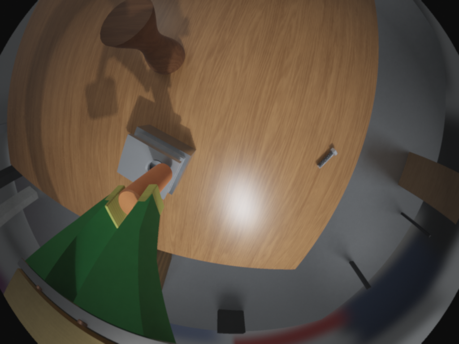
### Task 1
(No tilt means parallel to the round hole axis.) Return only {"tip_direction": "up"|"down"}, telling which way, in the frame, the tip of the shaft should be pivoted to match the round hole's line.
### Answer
{"tip_direction": "up"}
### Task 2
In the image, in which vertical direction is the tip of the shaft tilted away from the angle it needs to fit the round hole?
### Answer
Down
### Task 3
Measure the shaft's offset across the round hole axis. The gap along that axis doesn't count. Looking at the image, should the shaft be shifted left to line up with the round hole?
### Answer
Yes
